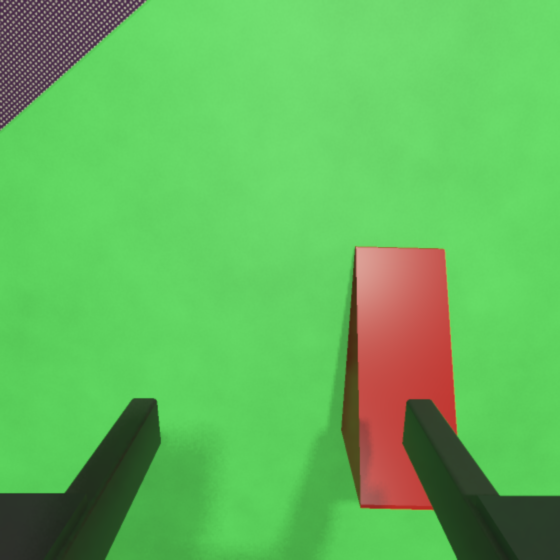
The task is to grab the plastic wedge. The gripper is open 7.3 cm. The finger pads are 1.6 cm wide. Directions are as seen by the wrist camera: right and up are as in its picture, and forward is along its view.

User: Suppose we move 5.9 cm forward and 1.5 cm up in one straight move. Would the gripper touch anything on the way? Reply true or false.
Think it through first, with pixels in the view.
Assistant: Path of the gripper's tip: [281, 420] to [281, 338]
Height above the table: 6.9 cm to 0.8 cm
After 4.3 cm, a finger hits the plastic wedge at [370, 371].
Answer: true

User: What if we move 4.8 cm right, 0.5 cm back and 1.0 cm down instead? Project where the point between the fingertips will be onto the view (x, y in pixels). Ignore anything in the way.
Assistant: [447, 460]

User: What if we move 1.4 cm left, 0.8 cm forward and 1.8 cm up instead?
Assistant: [238, 354]

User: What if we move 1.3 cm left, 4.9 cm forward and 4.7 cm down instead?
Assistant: [251, 482]

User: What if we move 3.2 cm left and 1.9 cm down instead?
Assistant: [176, 484]

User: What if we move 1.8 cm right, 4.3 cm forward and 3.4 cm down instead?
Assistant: [323, 461]

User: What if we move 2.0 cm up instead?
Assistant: [280, 353]

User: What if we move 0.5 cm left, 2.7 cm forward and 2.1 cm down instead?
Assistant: [269, 446]

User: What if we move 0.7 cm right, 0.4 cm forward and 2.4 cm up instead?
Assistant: [303, 339]
